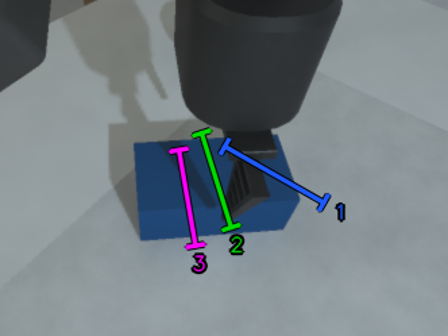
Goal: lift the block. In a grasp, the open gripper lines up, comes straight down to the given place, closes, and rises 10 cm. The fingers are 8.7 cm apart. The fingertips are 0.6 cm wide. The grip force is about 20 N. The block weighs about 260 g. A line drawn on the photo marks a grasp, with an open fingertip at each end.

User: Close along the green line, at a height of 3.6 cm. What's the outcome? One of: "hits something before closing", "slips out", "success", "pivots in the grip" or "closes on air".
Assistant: success
